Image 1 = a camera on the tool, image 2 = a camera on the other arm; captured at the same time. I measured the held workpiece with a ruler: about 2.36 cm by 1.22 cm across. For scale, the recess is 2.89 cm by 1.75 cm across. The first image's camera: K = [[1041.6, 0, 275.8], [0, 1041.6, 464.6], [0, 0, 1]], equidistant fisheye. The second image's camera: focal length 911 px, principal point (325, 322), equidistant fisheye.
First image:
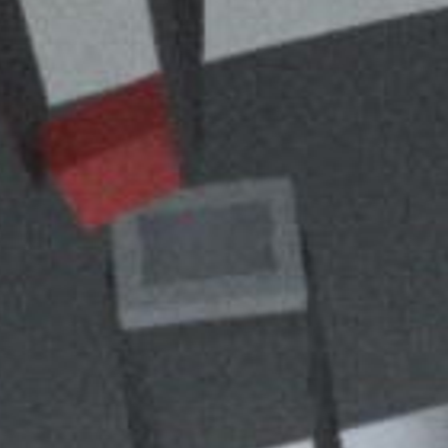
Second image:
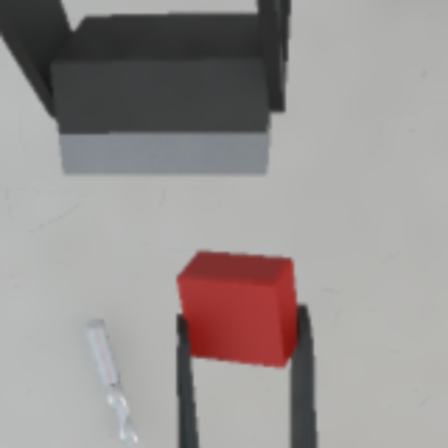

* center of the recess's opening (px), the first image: (205, 242)
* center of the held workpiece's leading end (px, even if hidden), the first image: (134, 180)
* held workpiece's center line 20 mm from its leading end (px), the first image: (110, 132)
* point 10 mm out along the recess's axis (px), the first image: (203, 221)
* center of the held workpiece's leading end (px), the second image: (234, 264)
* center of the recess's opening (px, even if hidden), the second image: (172, 143)
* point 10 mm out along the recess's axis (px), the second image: (175, 186)
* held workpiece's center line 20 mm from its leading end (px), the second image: (244, 339)
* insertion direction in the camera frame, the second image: [0.03, -0.80, -0.59]
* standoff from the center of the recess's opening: 30 mm
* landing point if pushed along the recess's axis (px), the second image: (230, 143)
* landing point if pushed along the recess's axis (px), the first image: (150, 247)
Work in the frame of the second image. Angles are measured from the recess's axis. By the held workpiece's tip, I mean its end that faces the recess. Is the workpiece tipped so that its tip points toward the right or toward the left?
Its tip points toward the left.
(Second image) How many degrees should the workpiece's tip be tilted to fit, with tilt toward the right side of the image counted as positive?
5°
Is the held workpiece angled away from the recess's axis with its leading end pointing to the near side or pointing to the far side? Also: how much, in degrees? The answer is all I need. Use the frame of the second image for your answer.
far side, 4 deg
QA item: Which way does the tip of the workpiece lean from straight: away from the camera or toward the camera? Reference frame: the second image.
The tip leans 4° away from the camera.
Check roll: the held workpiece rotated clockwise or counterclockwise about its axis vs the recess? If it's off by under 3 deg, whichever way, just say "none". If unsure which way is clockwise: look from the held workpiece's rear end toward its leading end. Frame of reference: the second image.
counterclockwise
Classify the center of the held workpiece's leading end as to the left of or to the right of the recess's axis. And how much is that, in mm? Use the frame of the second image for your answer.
right, 12 mm
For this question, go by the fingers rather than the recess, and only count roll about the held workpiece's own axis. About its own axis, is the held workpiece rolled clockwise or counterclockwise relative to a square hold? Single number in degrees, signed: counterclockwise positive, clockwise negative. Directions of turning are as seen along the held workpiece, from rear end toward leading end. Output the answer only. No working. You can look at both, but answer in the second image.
26
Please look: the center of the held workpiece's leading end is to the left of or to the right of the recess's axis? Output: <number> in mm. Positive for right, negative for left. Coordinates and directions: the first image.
-12
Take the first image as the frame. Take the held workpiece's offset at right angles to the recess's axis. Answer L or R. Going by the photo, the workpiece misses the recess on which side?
L
